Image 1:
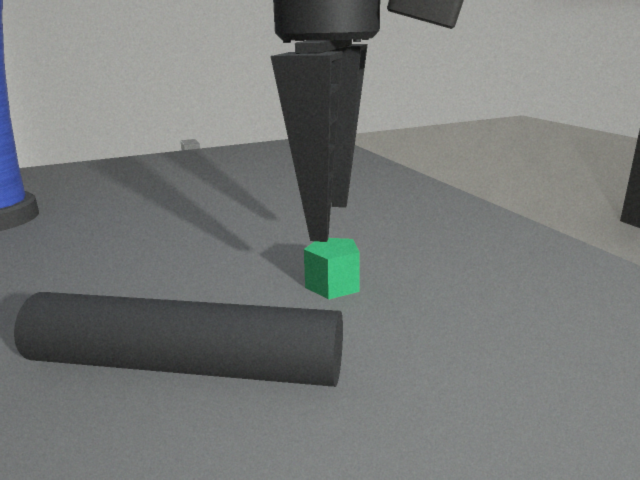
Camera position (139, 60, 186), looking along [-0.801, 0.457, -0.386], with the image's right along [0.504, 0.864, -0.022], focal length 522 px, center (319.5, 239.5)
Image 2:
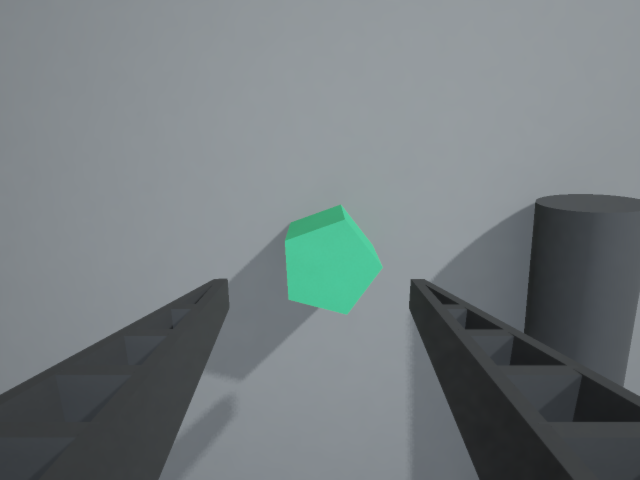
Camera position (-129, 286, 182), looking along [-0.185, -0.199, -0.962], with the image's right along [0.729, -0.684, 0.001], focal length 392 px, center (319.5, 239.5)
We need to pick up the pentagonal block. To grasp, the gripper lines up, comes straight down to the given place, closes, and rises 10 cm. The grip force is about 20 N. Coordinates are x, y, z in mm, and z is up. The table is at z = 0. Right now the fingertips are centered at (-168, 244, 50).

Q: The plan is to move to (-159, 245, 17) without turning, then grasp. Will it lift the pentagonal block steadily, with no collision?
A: Yes

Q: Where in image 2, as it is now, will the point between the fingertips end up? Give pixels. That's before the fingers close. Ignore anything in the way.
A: (333, 249)

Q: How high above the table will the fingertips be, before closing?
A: 17 mm
